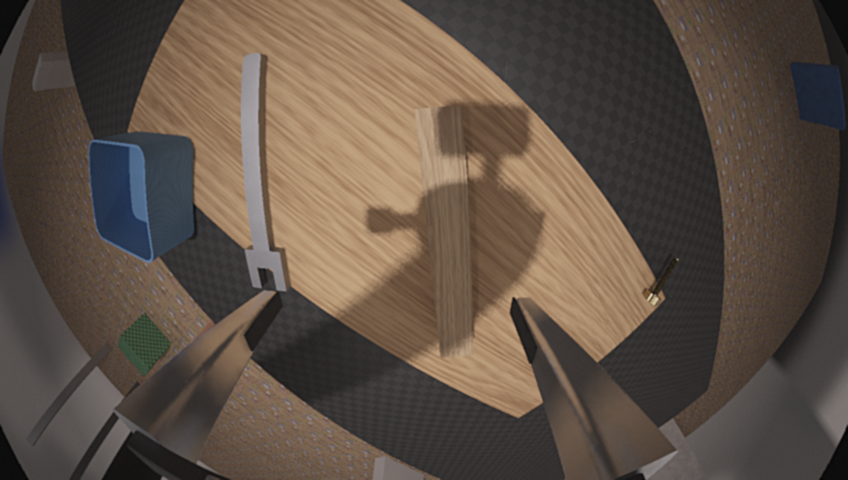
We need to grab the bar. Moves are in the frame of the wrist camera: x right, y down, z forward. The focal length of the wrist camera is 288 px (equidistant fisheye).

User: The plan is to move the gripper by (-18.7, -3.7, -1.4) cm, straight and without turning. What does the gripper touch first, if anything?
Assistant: Nothing
